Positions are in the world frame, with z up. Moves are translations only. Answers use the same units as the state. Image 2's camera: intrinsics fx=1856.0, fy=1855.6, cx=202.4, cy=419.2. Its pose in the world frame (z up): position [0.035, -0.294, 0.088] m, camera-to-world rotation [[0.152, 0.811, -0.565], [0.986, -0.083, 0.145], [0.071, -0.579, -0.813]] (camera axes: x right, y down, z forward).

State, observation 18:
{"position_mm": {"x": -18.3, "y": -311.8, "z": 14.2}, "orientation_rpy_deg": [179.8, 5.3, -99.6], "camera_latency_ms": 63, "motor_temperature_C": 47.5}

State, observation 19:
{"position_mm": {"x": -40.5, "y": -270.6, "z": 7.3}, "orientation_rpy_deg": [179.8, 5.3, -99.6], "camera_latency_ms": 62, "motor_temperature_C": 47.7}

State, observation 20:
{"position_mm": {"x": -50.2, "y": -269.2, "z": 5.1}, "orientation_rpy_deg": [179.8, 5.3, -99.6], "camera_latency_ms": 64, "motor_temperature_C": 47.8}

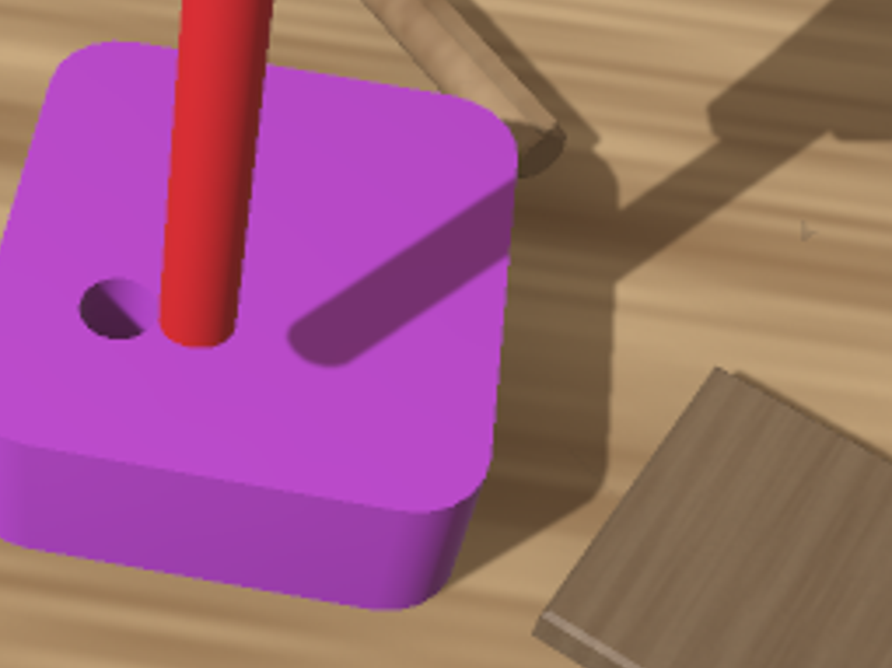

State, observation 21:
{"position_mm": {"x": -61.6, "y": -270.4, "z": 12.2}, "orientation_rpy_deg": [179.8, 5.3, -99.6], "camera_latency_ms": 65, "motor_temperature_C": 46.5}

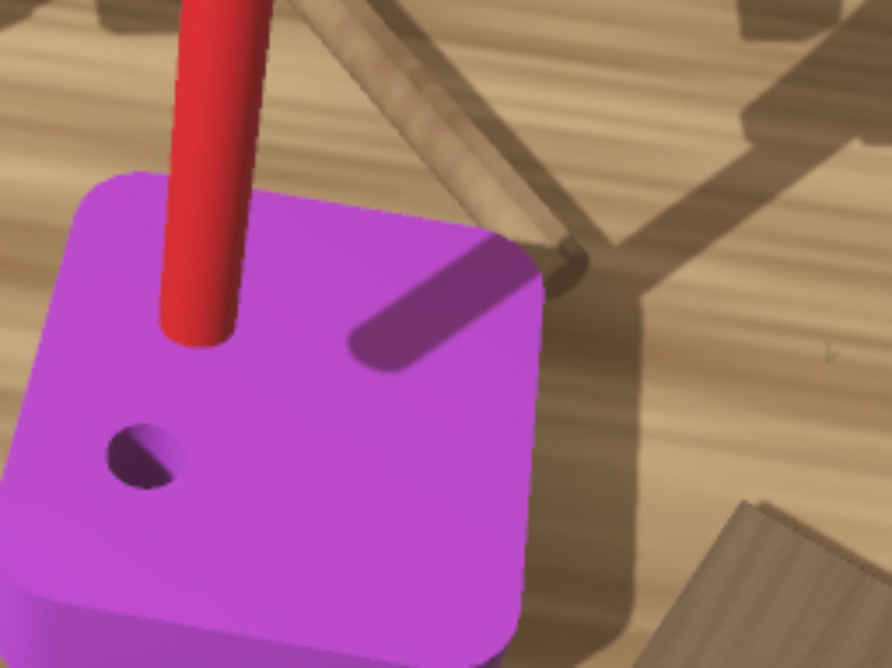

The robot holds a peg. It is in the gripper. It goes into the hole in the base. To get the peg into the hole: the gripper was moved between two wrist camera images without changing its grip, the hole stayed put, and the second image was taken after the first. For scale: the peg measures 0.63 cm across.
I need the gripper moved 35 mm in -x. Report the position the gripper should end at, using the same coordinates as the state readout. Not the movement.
{"x": -96.6, "y": -270.4, "z": 12.2}
